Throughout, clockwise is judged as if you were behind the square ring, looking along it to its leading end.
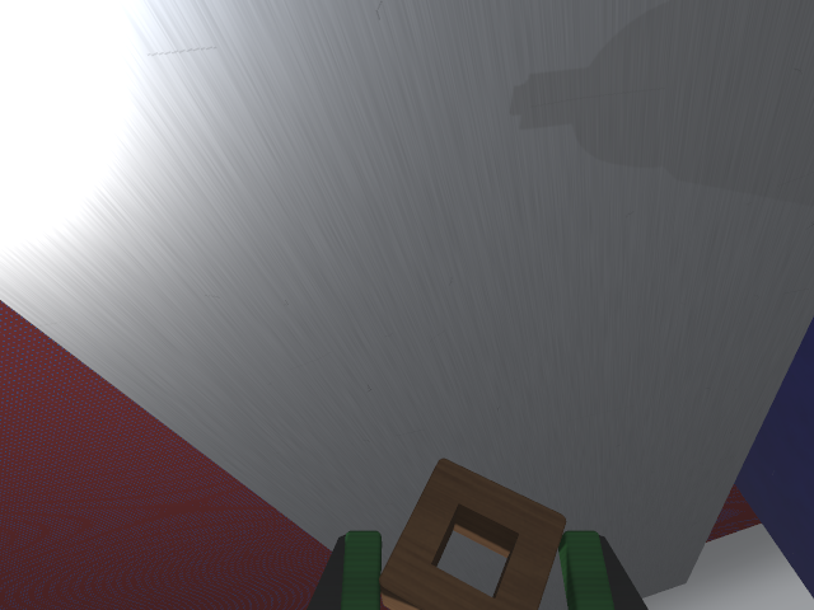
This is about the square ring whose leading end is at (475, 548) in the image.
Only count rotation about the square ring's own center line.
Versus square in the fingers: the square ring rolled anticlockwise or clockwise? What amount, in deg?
Anticlockwise, 27°

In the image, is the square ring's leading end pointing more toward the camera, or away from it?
Toward
